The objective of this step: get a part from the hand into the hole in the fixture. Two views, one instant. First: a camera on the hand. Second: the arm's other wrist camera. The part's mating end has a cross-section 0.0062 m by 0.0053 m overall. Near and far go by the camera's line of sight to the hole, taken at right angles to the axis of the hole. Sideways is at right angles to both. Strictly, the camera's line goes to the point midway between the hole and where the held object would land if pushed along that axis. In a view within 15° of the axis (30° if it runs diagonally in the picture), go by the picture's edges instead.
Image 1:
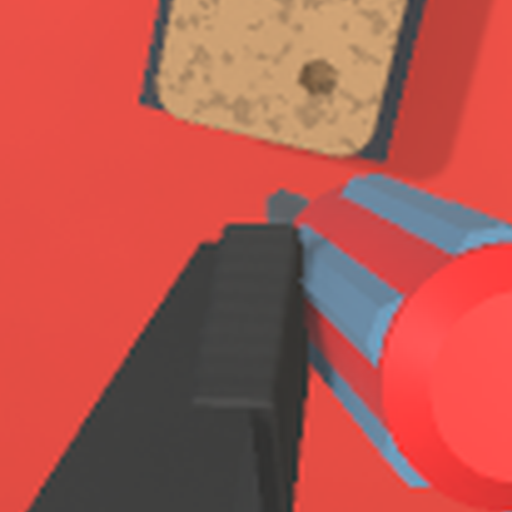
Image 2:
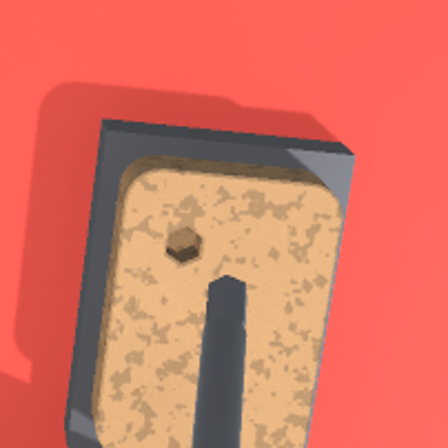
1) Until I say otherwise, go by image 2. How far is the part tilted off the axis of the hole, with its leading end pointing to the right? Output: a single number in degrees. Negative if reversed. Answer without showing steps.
19

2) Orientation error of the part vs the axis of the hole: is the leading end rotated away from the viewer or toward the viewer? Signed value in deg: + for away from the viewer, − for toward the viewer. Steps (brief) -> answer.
Leading end at [228, 289]
30 mm back along its center line: [216, 435]
If it were straight, that would be at [267, 366]
The difference has a component of 49.3 px away from the viewer
At about 7.29 px/mm, that's 49.3 / 7.29 = 6.8 mm
Its tail end leans asin(6.8 / 30) = 13° that way, so its leading end points toward the viewer
Answer: -13

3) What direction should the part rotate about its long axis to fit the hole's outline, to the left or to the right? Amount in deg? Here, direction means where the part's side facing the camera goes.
13° right

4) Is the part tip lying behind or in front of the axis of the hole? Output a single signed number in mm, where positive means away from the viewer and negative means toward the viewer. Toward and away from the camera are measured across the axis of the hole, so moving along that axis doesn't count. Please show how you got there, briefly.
Image 2: leading end at [228, 289], hole at [184, 245]
Image 1: leading end at [282, 208], hole at [318, 79]
Let g be the gap along the axis, d the offset away from image 2's camera, and s the offset to the right in image 2
s ≈ 3.2 mm
In image 2 it looks 8.3 mm out along the axis: 0.32 g + 0.95 d - 0.02 s = 8.3
In image 1 it looks 19.9 mm out along the axis: 0.36 g - 0.76 d + 0.54 s = 19.9
Solving: g = 40.4 mm, d = -4.8 mm
Answer: -4.8
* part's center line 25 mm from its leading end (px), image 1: [303, 223]
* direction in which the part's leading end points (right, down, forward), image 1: [-0.26, -0.08, 0.96]
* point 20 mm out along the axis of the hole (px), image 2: [201, 282]
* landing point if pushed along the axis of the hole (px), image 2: [189, 213]
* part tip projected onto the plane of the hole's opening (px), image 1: [310, 110]
